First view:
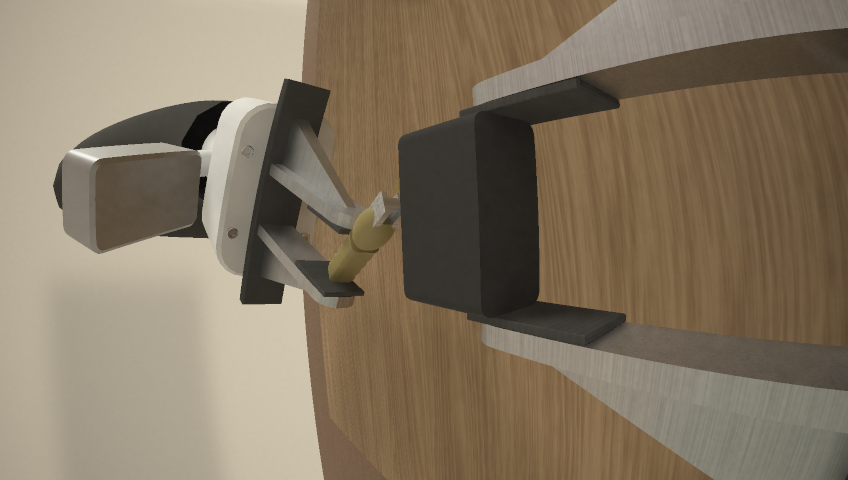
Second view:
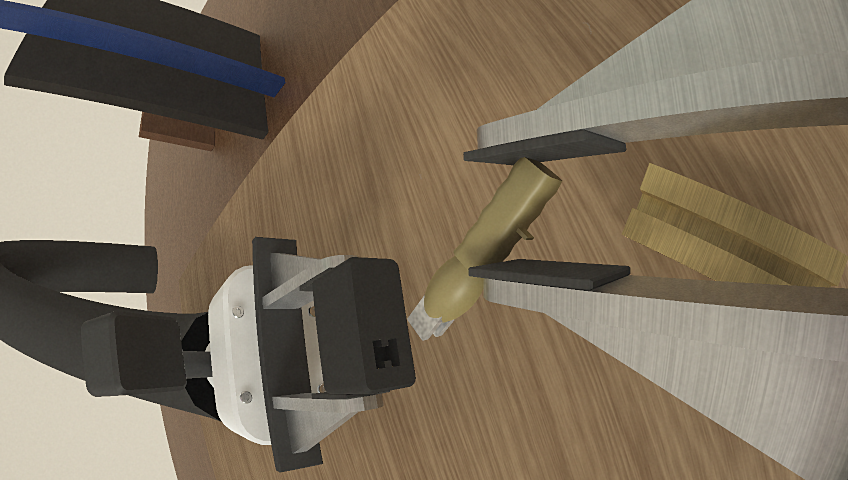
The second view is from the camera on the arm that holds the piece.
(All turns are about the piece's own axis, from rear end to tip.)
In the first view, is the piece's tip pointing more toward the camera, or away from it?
Toward
